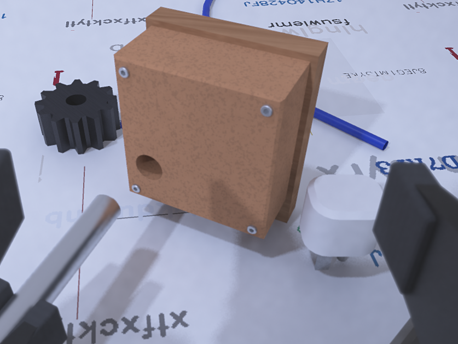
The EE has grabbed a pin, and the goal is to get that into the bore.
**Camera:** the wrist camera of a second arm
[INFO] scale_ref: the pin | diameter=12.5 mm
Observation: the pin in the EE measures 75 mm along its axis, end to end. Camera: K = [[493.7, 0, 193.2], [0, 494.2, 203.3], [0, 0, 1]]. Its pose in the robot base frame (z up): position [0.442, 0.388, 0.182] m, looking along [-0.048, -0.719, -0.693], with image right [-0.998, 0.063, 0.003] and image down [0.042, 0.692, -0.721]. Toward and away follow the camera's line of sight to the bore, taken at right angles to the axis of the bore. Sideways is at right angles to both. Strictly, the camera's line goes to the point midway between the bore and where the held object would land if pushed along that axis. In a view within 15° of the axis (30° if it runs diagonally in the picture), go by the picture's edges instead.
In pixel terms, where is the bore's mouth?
(149, 167)

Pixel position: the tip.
(109, 203)

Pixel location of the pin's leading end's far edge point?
(105, 208)

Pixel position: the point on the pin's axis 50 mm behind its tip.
(37, 294)

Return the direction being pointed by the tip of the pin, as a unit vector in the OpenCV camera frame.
[0.40, -0.64, 0.66]

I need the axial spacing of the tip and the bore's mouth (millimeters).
29 mm

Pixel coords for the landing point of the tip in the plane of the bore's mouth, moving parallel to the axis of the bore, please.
(145, 164)

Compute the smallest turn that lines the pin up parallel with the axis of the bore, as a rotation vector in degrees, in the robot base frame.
[0, 0, -3]

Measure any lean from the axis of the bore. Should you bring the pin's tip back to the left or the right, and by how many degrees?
The right, 3°

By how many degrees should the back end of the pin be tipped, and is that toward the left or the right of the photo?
3°, toward the left.

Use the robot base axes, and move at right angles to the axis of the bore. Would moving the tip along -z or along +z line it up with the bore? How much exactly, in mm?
-z, 1 mm

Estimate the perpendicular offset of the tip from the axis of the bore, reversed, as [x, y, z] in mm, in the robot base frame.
[-1.7, 1.0, -1.0]

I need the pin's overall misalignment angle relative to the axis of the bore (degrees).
3°
